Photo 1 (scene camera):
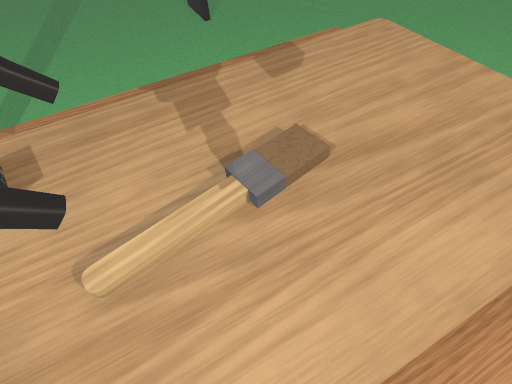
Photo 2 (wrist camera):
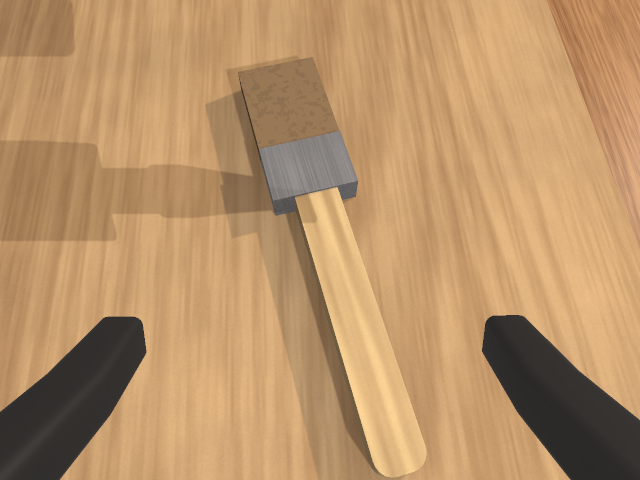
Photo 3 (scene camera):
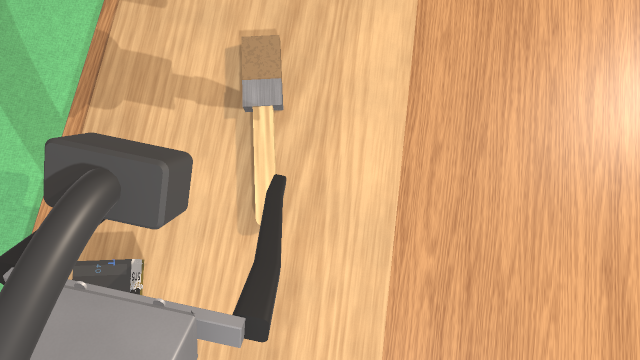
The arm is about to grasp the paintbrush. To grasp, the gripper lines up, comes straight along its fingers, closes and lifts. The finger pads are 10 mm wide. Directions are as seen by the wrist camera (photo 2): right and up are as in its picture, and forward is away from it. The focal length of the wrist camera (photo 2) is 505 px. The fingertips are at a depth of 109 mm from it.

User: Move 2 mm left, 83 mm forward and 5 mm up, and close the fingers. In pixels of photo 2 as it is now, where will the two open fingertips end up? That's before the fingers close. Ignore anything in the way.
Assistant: (216, 281) and (408, 281)

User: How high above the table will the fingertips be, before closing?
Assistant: 9 mm

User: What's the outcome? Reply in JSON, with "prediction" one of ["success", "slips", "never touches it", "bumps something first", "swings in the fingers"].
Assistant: {"prediction": "success"}

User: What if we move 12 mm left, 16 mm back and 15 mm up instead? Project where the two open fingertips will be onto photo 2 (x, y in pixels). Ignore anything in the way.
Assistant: (50, 270) and (448, 269)

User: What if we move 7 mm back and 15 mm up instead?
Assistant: (133, 268) and (496, 268)
